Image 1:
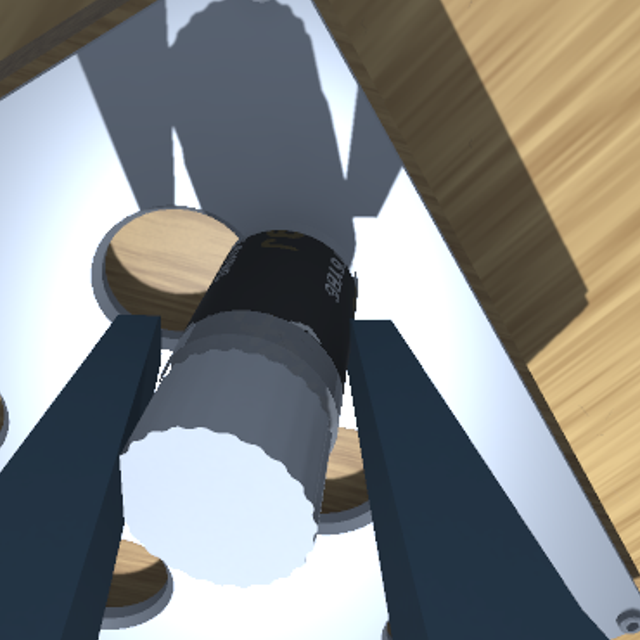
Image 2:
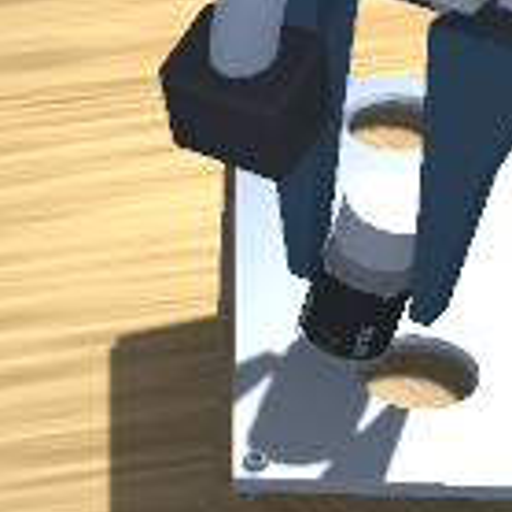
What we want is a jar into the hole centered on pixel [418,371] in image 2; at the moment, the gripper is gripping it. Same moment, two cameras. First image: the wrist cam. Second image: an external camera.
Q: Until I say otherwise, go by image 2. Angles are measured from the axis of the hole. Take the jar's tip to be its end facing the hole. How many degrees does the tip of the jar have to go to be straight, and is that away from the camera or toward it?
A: 6°, toward the camera

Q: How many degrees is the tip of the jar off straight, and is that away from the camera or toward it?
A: 6°, away from the camera

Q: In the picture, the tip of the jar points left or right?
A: left

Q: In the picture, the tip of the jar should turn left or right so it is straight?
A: right

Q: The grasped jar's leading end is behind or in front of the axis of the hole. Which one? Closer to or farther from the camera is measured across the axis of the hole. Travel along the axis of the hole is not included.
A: behind

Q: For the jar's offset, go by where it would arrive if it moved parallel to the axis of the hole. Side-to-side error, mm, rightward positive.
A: -19.9 mm

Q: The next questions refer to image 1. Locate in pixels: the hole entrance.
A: (176, 281)

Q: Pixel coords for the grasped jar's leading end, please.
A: (292, 276)

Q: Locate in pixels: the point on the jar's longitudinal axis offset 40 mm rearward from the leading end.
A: (227, 463)

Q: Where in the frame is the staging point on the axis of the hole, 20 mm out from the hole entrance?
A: (157, 356)

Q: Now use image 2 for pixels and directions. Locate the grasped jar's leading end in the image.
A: (340, 340)

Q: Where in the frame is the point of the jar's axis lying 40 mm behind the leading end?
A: (385, 220)

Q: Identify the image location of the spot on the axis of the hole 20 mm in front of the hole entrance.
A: (426, 305)

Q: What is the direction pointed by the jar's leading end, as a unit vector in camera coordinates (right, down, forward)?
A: [-0.15, 0.64, 0.75]

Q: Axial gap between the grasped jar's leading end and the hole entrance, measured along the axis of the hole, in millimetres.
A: 2.4 mm

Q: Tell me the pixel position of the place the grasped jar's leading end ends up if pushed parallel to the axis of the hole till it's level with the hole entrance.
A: (340, 348)

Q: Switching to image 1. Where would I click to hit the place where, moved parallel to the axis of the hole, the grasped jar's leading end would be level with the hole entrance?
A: (291, 269)

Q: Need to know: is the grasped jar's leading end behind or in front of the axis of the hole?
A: in front

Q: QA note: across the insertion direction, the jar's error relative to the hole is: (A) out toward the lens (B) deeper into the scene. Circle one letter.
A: A
